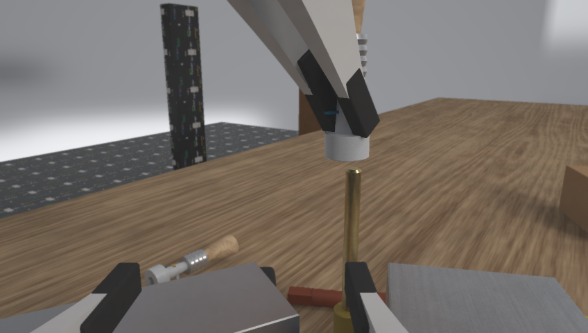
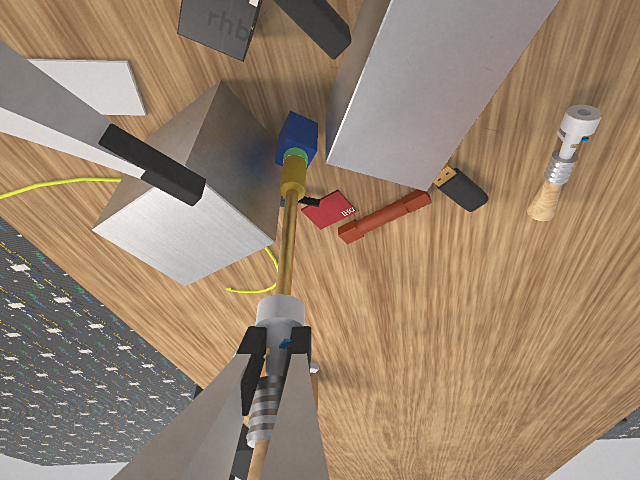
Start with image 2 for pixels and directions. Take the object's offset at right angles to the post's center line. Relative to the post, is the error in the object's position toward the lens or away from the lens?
Toward the lens
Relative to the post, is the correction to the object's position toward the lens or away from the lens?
Away from the lens
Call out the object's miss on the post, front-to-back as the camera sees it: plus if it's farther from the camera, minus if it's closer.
-4.2 mm
